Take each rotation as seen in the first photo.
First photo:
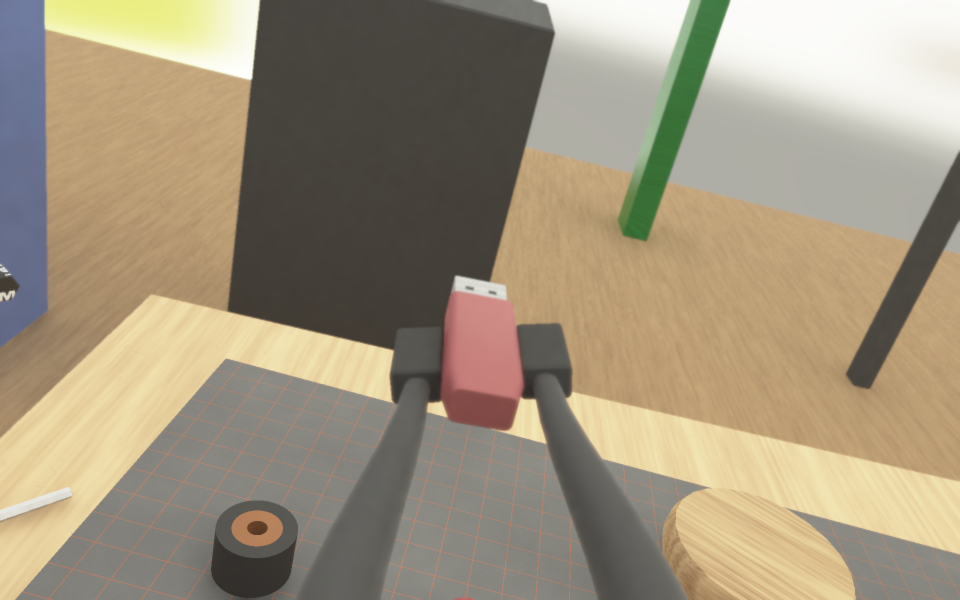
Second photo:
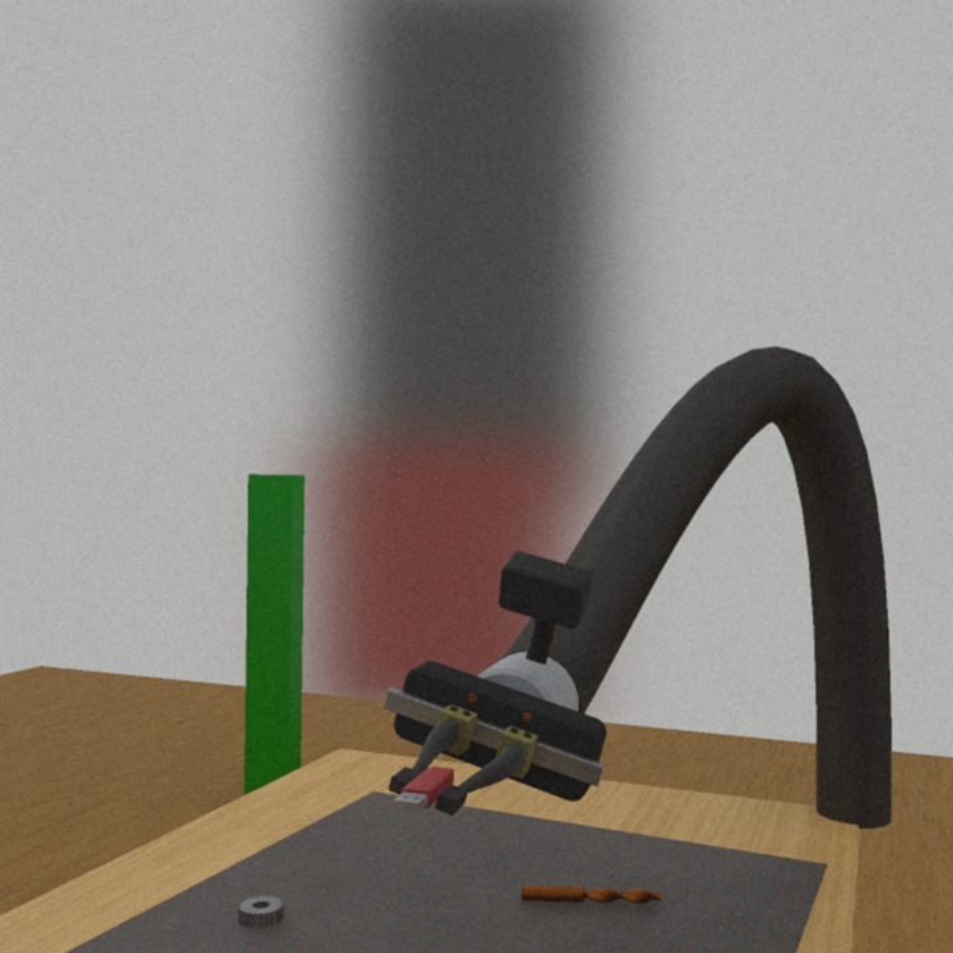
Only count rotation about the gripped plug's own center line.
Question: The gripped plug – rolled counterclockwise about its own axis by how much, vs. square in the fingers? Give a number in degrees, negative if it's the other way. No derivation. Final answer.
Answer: -14
